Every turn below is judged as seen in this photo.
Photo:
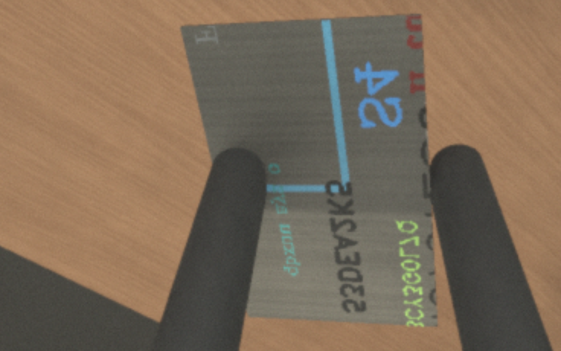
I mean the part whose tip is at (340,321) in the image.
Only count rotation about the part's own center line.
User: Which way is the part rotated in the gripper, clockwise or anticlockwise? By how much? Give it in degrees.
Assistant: 11 deg clockwise
